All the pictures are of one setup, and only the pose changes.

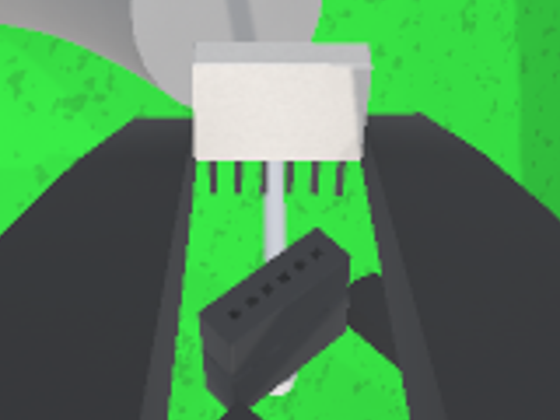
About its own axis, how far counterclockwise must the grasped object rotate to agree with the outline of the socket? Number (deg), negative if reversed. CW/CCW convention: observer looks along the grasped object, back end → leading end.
41
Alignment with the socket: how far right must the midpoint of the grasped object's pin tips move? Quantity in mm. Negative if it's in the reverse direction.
-0.1
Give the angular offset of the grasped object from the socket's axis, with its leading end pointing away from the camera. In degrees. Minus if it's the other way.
-1
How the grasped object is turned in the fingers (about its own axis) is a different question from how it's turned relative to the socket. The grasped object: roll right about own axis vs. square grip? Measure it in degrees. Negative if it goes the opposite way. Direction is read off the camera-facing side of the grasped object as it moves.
0
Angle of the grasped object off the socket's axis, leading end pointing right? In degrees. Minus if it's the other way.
-2
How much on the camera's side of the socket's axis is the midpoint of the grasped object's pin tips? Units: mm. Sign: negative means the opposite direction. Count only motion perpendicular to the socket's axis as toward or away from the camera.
4.3
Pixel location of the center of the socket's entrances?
[276, 282]
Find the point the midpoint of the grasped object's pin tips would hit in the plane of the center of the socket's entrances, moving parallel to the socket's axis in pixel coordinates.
[277, 305]
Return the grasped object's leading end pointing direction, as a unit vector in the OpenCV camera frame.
[-0.02, 0.72, 0.70]

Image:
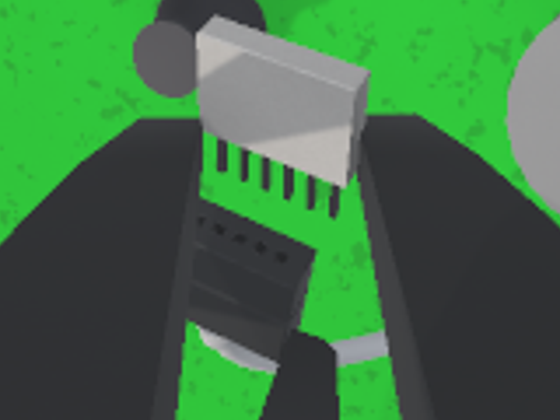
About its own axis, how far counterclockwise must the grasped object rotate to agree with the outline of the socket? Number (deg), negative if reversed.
3
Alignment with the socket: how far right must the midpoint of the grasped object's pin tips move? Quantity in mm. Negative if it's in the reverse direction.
-6.0
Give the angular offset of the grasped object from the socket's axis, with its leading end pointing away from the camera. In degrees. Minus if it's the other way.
-5
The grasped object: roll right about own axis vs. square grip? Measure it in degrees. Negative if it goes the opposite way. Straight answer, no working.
-29
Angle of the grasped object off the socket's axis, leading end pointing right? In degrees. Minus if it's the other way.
5
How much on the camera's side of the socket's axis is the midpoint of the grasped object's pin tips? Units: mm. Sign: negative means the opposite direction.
3.6
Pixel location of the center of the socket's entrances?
[229, 233]
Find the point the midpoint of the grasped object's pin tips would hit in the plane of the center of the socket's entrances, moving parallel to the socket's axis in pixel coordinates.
[266, 258]
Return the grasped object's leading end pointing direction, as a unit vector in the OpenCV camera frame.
[-0.02, 0.73, 0.68]

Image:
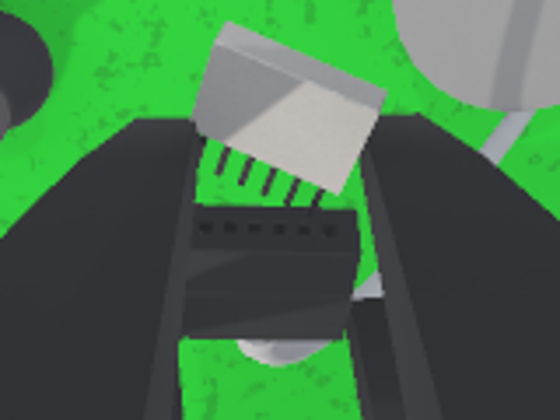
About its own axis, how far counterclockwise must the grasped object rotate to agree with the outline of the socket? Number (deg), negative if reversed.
20
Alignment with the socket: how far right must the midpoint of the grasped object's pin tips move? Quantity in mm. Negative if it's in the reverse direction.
2.6
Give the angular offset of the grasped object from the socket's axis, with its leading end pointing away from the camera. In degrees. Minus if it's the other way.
2
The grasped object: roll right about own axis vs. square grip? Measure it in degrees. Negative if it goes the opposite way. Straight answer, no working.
-20
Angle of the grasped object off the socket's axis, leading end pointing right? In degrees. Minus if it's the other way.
-11
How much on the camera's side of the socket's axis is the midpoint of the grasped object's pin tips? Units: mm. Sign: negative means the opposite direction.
-3.9
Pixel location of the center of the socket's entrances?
[267, 228]
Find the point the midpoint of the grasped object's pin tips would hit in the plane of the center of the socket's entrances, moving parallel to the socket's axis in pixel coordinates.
[251, 204]
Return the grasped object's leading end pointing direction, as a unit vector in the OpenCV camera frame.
[-0.25, 0.64, 0.73]

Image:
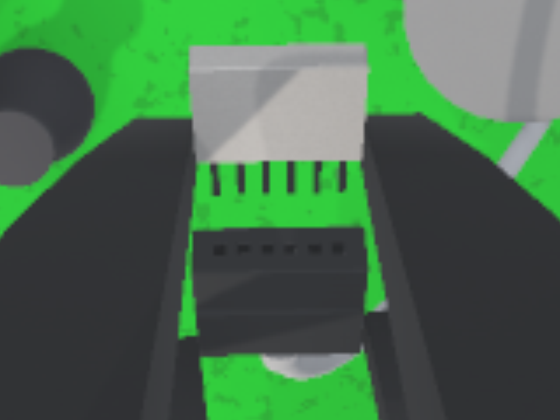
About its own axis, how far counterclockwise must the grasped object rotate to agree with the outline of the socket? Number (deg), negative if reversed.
0
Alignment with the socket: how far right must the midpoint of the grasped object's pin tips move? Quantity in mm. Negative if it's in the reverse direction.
0.0
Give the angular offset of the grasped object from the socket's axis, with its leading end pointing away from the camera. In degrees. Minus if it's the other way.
0
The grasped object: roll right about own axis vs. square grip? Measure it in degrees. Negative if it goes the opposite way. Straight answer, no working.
0
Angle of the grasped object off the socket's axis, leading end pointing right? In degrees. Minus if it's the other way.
0
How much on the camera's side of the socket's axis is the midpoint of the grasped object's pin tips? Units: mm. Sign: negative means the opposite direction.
0.0
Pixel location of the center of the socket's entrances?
[279, 248]
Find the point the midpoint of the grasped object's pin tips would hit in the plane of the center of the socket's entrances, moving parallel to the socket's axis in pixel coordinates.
[279, 248]
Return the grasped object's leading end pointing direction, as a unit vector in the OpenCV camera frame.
[0.01, 0.70, 0.71]

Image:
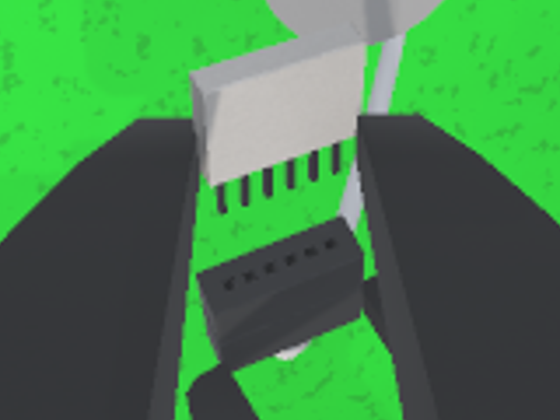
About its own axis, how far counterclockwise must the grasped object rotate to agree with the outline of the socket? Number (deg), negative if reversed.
-1
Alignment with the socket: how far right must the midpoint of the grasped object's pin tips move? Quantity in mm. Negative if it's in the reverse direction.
-0.5
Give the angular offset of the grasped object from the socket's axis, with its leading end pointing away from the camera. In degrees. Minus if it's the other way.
-8
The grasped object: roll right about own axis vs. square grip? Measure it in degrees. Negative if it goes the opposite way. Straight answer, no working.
24
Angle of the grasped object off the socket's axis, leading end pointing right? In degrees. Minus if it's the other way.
-2
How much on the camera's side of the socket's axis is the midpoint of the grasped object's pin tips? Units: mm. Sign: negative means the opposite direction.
1.9
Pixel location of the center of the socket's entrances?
[280, 263]
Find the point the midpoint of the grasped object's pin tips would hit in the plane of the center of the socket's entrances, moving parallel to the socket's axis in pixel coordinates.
[284, 274]
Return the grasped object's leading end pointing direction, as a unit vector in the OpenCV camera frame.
[0.01, 0.70, 0.71]

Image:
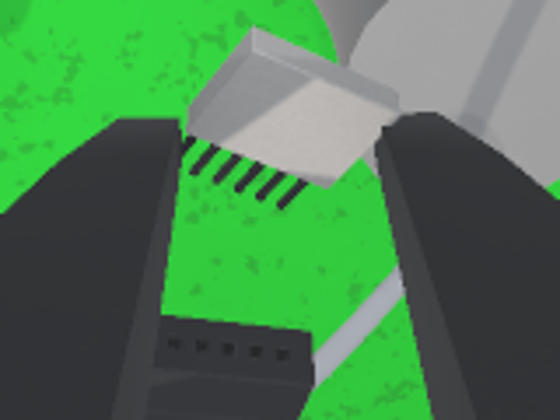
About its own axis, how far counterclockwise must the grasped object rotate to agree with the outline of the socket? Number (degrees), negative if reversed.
0
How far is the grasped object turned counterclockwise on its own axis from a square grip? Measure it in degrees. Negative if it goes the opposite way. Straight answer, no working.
0
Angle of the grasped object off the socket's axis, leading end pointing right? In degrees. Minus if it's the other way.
-19
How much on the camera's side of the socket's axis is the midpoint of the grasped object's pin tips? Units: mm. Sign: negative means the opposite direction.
-21.9
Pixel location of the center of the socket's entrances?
[216, 346]
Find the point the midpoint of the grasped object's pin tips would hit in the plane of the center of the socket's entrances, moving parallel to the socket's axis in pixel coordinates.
[219, 210]
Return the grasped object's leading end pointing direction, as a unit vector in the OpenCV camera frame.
[-0.52, 0.60, 0.61]

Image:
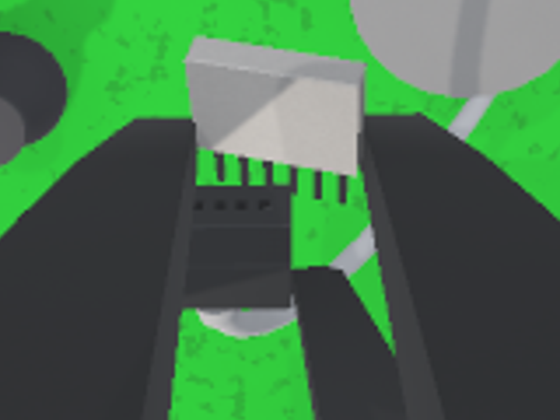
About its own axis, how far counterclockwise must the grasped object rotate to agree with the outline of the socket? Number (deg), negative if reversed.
16
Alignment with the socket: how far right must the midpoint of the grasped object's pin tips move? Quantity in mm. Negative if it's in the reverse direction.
-10.9
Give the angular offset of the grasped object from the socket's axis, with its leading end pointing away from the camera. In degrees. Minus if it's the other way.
2
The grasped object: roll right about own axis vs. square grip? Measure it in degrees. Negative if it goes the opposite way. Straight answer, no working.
-16
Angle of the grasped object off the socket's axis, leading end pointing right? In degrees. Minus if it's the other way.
2
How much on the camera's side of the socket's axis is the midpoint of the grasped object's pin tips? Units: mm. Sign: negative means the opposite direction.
10.0
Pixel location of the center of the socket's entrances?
[208, 205]
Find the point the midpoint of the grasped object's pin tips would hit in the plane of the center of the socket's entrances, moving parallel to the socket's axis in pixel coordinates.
[281, 253]
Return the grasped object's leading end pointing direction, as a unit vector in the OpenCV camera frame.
[0.04, 0.67, 0.74]

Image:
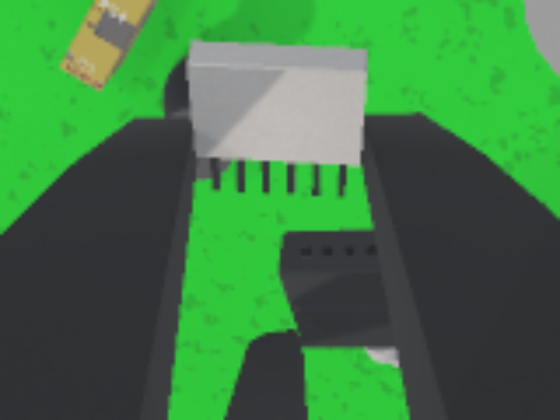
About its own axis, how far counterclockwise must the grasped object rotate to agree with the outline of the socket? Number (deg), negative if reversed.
-2
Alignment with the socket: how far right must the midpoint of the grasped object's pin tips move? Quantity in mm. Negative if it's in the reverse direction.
9.2
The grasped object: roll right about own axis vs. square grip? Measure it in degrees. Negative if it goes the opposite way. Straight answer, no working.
-6
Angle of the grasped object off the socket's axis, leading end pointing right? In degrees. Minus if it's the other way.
-11
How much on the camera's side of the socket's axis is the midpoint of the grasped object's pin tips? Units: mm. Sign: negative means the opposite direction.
4.7
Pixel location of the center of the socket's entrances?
[359, 249]
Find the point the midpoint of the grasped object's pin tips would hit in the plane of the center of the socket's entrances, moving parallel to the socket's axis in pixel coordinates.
[309, 288]
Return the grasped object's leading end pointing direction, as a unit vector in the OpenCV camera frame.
[0.01, 0.70, 0.71]
